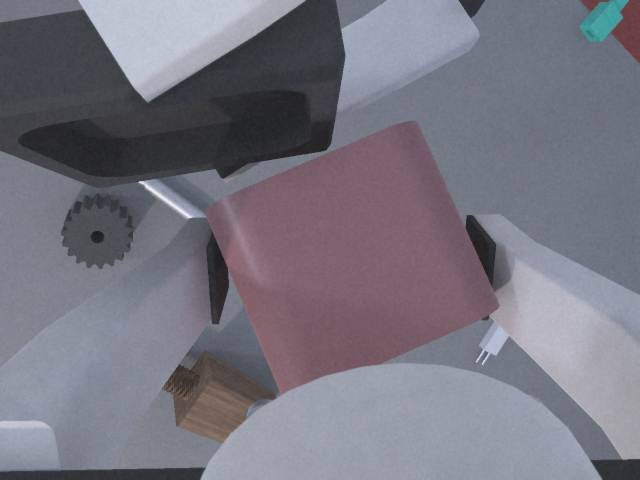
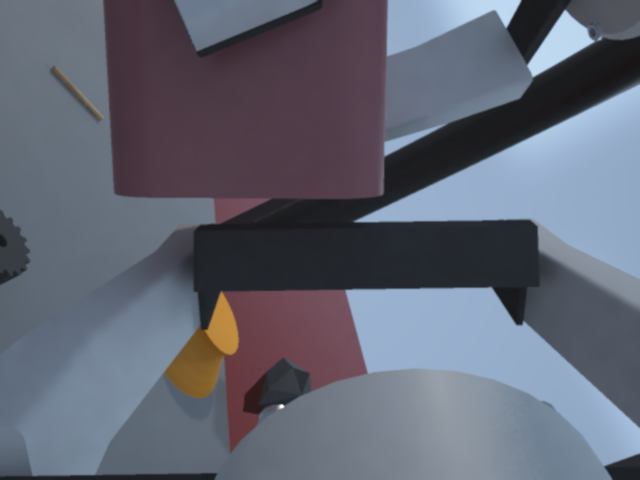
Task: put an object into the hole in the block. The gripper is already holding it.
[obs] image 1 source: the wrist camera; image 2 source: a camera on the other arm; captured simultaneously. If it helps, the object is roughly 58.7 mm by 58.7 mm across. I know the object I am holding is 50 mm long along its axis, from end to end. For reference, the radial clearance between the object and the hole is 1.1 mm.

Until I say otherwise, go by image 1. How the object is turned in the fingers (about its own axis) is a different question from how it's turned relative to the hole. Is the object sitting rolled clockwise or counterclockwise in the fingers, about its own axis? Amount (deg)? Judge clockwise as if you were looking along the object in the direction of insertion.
0 degrees
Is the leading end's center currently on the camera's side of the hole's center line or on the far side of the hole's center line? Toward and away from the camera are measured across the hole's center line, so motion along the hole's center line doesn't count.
Far side
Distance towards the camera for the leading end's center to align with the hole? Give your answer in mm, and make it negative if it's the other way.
25
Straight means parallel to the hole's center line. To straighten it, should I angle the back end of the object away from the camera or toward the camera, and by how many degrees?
Away from the camera, 2 degrees
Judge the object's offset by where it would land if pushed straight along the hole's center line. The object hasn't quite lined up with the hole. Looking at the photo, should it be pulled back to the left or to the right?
It should be pulled back to the left.
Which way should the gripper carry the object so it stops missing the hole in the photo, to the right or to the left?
It should carry it to the left.
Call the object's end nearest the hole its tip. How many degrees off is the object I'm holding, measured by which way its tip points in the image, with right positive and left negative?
-14°
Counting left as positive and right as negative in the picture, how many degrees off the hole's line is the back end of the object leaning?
-14°
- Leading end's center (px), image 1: (311, 180)
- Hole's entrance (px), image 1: (185, 141)
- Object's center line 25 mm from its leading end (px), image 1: (347, 261)
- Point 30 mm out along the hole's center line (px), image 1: (205, 265)
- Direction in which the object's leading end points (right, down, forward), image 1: [-0.40, -0.92, 0.06]
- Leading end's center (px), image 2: (258, 184)
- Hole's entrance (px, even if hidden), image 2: (358, 231)
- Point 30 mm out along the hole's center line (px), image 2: (357, 131)
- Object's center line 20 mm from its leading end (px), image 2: (257, 102)
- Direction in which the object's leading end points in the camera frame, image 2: [-0.01, 0.98, 0.19]
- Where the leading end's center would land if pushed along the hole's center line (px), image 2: (258, 225)
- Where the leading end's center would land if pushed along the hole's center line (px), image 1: (305, 145)
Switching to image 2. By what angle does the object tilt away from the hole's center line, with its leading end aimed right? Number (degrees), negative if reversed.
-1
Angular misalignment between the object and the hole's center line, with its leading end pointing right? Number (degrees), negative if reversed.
-1
